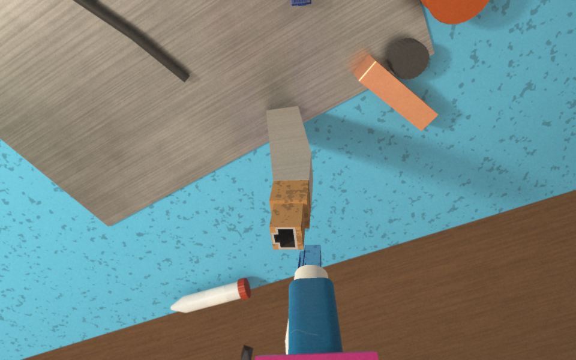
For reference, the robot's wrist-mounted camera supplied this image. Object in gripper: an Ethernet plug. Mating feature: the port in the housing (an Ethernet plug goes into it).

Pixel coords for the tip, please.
(313, 255)
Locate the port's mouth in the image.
(286, 238)
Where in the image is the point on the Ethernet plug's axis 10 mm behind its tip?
(312, 271)
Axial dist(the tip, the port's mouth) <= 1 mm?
No
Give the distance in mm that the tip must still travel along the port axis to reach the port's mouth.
11.8 mm
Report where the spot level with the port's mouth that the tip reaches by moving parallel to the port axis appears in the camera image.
(314, 235)
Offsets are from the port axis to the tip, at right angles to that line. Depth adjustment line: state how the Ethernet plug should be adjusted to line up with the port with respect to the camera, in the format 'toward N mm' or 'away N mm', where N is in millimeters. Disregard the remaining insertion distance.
away 3.5 mm
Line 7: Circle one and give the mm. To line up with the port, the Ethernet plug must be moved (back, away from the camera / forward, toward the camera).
Back, away from the camera, 3.5 mm
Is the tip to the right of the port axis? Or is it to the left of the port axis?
Right
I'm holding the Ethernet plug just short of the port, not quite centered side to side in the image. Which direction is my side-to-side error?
Rightward.
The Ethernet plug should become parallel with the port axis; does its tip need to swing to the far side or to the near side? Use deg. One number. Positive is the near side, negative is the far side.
12
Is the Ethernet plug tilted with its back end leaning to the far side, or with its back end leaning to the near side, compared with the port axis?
Near side
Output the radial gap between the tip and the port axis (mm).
12.9 mm
